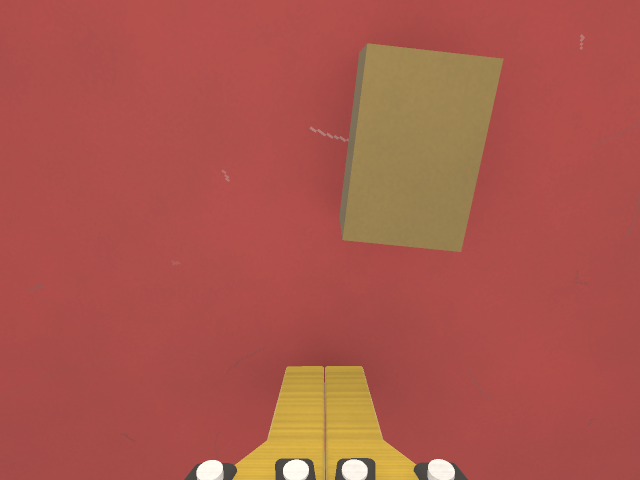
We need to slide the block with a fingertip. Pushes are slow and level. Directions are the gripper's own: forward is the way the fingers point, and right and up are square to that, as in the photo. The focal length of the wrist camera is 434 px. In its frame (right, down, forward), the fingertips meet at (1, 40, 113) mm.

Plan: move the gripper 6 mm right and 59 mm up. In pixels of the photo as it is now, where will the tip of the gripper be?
(351, 166)

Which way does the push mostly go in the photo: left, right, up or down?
up

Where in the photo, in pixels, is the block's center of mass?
(408, 149)

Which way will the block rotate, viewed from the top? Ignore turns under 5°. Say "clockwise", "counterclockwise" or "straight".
clockwise
